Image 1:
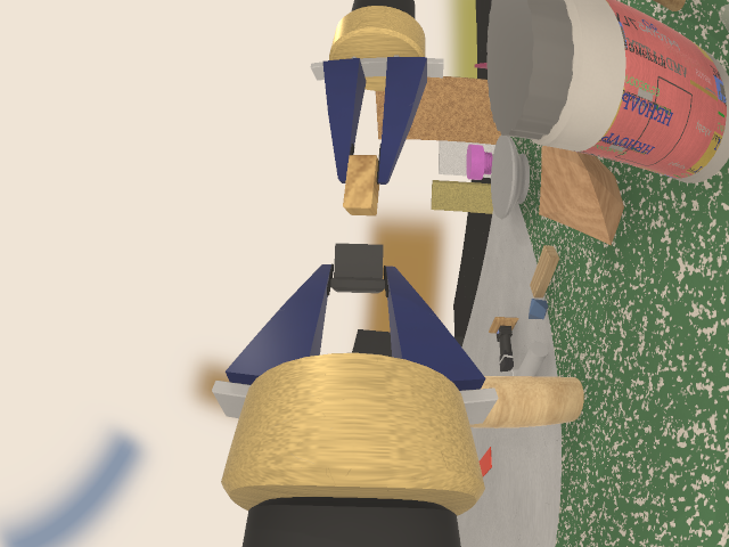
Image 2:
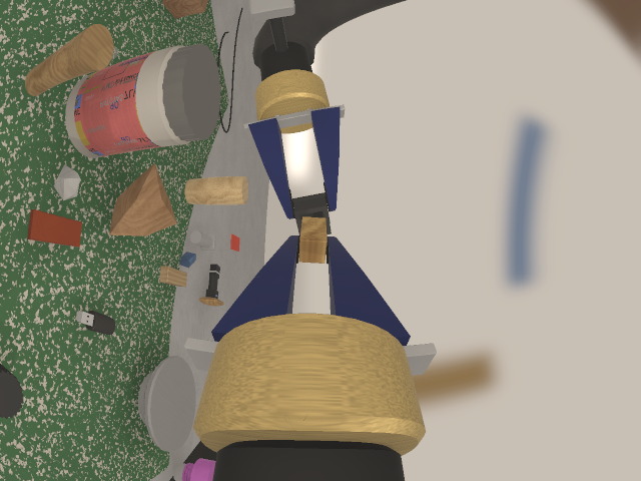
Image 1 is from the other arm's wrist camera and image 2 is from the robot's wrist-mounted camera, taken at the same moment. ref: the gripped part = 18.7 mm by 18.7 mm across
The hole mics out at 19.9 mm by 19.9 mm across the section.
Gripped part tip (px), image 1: (360, 211)
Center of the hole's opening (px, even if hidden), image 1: (359, 248)
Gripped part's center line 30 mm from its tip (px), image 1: (364, 170)
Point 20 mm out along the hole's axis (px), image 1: (360, 220)
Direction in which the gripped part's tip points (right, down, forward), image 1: [-0.10, 0.99, -0.06]
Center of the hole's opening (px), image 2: (313, 223)
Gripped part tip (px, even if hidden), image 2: (313, 227)
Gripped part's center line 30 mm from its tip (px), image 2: (312, 246)
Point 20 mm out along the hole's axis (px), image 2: (314, 234)
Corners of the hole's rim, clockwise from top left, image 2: (300, 215), (322, 211), (325, 230), (304, 234)
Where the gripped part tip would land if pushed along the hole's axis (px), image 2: (311, 214)
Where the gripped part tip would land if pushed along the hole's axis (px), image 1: (359, 245)
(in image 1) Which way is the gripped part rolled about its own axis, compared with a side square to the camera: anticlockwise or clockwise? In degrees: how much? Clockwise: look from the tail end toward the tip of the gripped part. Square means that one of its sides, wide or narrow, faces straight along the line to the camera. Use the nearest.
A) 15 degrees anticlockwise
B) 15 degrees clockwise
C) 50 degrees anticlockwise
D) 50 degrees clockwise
B
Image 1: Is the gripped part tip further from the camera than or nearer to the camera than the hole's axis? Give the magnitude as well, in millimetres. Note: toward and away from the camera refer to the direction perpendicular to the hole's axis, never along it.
Nearer, 8.9 mm
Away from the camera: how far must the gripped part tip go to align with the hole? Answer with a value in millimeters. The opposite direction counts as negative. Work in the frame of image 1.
8.9
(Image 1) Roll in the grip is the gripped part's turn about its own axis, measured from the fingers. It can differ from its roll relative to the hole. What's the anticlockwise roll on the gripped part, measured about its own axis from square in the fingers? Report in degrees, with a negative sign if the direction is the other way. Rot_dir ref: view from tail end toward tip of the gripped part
-2
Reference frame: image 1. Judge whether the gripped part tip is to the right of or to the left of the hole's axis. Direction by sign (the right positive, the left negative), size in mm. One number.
-0.1
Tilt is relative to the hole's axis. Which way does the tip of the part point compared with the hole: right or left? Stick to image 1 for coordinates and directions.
Left
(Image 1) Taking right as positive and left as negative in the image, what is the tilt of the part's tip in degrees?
-4°
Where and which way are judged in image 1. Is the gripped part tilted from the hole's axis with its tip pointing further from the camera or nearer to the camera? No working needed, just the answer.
Further
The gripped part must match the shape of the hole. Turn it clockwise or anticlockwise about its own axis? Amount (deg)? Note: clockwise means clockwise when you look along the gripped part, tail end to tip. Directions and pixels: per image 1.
Anticlockwise, 14 degrees
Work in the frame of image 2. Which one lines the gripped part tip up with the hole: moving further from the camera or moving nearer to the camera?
Further
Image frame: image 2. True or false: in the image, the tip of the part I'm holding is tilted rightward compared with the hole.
True
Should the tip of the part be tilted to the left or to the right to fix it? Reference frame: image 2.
The tip should be tilted to the left.
